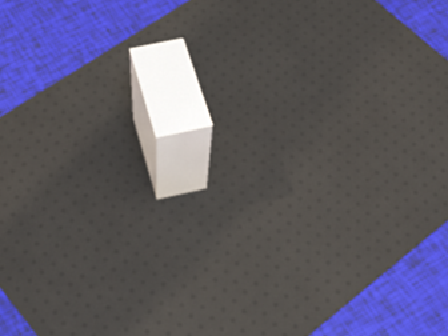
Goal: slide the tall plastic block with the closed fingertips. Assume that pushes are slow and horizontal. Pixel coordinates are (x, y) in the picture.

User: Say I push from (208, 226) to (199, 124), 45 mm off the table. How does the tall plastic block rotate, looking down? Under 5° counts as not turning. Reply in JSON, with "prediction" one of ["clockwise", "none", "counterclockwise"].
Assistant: {"prediction": "counterclockwise"}
